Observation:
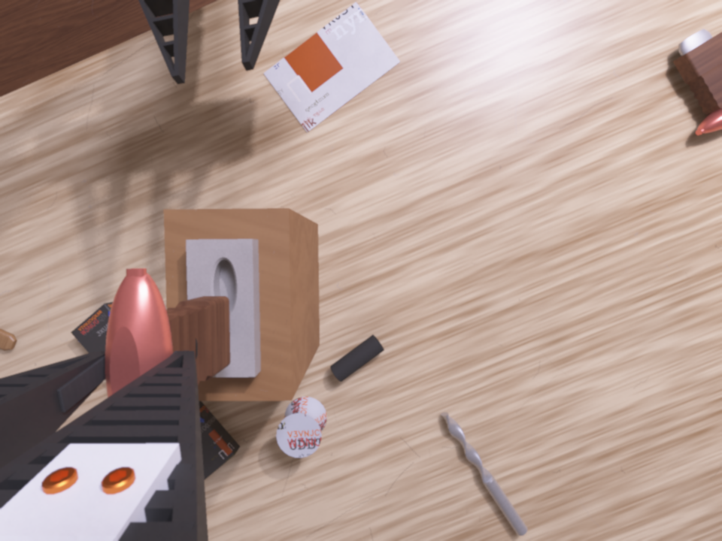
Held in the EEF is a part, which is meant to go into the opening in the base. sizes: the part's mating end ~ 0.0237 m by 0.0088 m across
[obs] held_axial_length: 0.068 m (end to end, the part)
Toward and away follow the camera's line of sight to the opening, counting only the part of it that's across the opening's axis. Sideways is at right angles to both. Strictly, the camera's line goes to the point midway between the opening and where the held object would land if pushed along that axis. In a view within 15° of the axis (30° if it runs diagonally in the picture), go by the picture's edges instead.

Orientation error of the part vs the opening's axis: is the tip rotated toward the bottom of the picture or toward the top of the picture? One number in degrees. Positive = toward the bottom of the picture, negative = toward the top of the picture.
1

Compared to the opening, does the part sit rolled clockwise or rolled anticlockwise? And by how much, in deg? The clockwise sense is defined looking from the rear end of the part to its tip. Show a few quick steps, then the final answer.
Across its tip, its midline runs from [222, 306] to [223, 348]
Matched to the opening, that would run from [222, 306] to [223, 348]
So it's rolled about 0°
So: 0°

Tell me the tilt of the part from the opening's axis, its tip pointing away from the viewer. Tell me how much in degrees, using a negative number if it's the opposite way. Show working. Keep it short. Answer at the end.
Tip at [222, 327]
50 mm back along its center line: [160, 356]
If it were straight, that would be at [166, 357]
The difference has a component of 4.5 px away from the viewer
At about 3.1 px/mm, that's 4.5 / 3.1 = 1.5 mm
Its rear end leans asin(1.5 / 50) = 2° that way, so its tip points toward the viewer
So: -2
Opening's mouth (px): [223, 287]
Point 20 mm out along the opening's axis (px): [206, 291]
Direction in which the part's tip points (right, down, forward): [0.05, -0.03, 1.00]
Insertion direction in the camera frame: [0.01, -0.04, 1.00]
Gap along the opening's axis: 4.0 mm
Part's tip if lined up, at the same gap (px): [220, 288]
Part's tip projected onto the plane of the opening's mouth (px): [225, 326]
